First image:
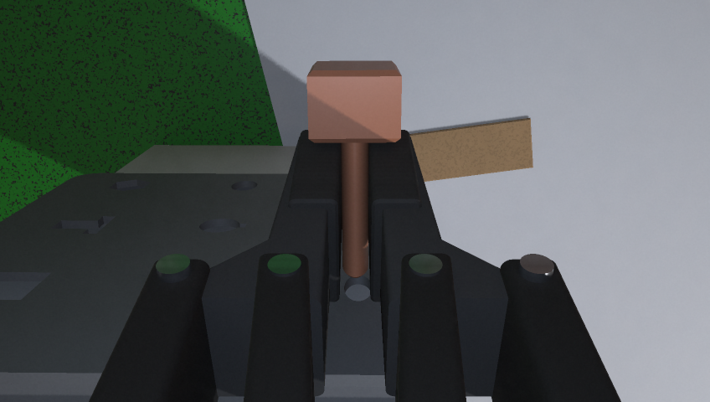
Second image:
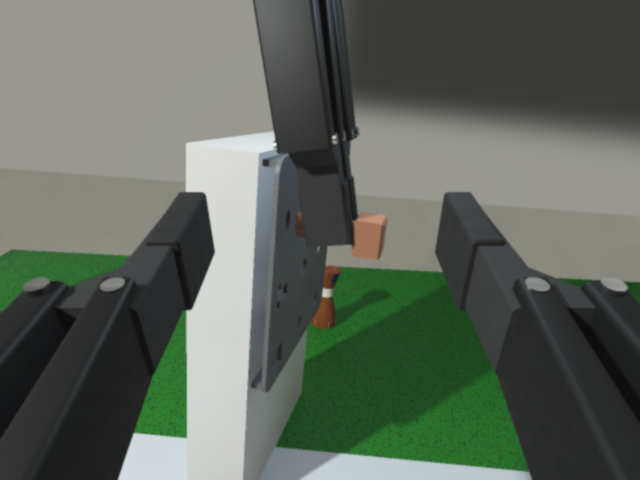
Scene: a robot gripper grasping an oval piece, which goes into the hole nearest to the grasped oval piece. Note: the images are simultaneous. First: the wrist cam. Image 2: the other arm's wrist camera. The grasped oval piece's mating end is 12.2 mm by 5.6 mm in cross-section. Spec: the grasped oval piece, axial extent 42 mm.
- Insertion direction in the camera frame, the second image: [-0.96, -0.17, 0.20]
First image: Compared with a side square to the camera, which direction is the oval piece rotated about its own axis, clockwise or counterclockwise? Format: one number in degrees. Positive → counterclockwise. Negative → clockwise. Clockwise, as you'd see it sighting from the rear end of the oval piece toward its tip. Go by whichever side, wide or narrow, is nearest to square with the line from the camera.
0
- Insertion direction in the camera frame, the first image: [0.00, 0.95, 0.31]
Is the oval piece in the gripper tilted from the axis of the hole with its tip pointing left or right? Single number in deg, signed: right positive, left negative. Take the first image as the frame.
0
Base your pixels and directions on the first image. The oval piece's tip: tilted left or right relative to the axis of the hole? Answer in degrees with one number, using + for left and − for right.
0
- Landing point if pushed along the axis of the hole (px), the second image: (288, 223)
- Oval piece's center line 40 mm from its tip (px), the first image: (354, 77)
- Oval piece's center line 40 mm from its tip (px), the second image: (378, 236)
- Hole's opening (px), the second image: (287, 222)
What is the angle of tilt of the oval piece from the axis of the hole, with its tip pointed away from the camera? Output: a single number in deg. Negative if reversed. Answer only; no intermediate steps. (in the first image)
1
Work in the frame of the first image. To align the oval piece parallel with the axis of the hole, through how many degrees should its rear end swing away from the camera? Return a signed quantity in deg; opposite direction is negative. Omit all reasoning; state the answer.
1
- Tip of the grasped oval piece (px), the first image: (355, 266)
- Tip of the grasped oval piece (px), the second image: (297, 224)
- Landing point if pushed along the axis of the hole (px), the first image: (355, 286)
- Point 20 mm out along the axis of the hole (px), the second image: (327, 229)
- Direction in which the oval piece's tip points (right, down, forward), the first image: [0.01, 0.95, 0.33]
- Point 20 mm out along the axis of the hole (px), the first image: (358, 199)
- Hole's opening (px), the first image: (358, 287)
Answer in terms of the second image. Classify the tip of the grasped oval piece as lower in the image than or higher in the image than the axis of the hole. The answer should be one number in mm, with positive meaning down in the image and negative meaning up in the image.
0.3
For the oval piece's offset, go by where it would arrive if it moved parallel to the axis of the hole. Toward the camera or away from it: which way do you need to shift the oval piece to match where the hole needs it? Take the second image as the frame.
Toward
